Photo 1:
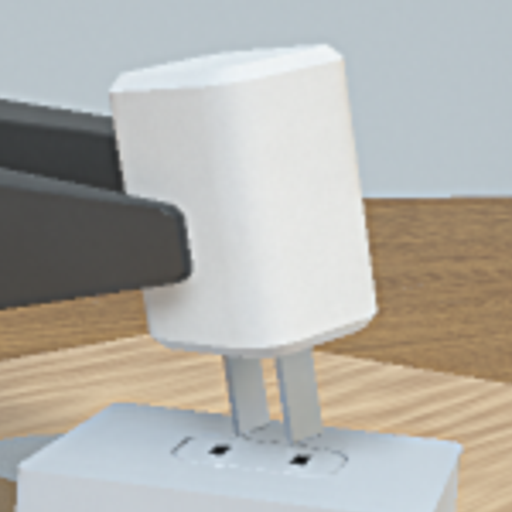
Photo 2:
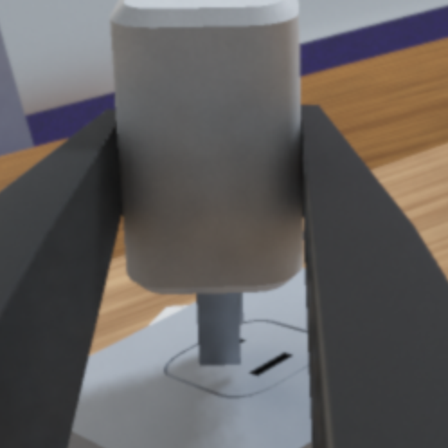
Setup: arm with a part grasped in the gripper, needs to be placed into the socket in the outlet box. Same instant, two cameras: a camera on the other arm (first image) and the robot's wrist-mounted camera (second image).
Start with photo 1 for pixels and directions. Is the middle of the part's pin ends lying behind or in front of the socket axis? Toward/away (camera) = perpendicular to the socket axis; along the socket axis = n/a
behind

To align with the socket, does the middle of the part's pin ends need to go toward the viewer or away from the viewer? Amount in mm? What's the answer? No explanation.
2.0 mm toward

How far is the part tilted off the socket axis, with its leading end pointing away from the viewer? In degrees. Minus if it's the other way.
4

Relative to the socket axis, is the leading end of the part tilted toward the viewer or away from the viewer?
away

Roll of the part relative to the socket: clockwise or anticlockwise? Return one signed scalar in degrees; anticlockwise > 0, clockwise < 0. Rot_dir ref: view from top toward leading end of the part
-39

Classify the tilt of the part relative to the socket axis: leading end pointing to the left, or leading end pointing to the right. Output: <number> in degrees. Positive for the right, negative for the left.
13

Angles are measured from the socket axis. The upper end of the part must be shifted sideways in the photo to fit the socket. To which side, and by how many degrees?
Right, 13°
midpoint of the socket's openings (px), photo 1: (260, 455)
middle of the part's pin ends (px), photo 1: (278, 435)
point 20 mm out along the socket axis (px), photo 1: (271, 327)
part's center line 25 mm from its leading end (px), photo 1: (255, 278)
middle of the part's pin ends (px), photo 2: (222, 342)
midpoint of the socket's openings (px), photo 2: (247, 356)
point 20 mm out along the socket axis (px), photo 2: (216, 238)
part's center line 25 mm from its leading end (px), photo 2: (216, 195)
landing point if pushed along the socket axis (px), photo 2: (226, 360)
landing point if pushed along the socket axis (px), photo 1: (277, 453)

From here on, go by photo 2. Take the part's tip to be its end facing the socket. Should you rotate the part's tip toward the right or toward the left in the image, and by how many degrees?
Toward the right, 11°

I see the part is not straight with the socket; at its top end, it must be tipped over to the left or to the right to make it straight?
It must be tipped to the left.
